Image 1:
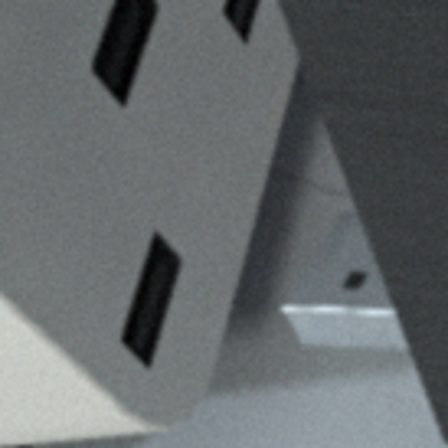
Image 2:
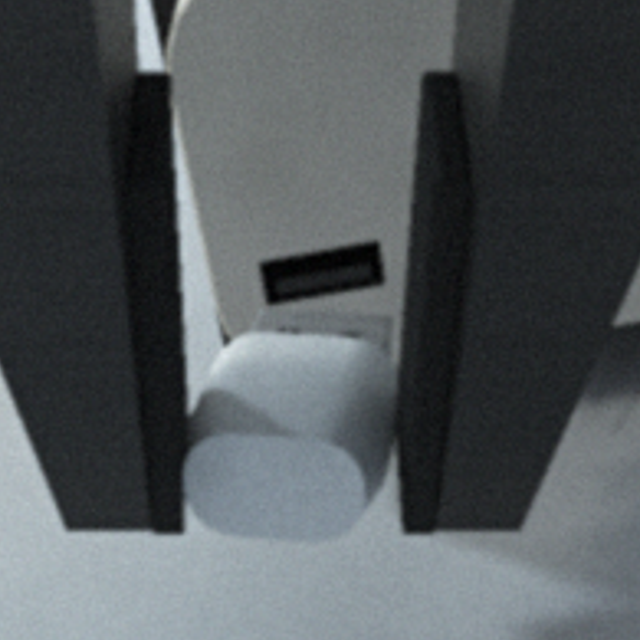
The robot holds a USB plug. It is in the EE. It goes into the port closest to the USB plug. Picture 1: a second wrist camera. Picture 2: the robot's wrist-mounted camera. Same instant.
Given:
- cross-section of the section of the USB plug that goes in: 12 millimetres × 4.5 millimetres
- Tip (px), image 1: [321, 276]
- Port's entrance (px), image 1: [152, 299]
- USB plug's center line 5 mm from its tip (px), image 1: [371, 278]
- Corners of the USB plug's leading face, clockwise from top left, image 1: [340, 209], [359, 248], [302, 346], [279, 307]
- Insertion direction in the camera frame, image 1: [-0.93, 0.08, 0.36]
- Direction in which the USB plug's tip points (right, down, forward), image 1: [-0.90, -0.07, 0.44]
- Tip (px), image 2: [326, 334]
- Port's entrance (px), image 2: [322, 273]
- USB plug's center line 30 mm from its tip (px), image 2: [273, 488]
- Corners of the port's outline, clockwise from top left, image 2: [257, 261], [379, 239], [386, 285], [266, 306]
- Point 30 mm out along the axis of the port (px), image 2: [331, 389]
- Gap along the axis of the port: 17.2 mm
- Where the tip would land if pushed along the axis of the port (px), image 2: [321, 273]
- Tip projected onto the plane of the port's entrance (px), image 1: [151, 299]

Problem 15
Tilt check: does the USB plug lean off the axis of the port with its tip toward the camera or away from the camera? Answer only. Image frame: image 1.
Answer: Away

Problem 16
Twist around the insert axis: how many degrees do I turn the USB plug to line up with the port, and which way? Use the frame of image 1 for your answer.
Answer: 11°, counterclockwise

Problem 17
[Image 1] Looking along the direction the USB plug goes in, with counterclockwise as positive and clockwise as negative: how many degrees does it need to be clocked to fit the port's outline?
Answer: 11°

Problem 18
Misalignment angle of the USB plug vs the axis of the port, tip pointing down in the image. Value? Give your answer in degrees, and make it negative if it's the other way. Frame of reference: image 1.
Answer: -7

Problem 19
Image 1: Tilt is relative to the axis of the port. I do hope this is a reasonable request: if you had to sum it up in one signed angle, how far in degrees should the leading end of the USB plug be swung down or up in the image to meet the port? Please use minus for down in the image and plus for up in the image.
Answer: -7°

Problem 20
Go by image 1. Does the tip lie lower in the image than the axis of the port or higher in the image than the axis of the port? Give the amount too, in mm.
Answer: 0.0 mm

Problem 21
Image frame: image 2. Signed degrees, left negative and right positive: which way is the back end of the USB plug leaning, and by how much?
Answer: -9°

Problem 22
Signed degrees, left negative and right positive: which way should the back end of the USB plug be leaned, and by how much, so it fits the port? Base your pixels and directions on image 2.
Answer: +9°
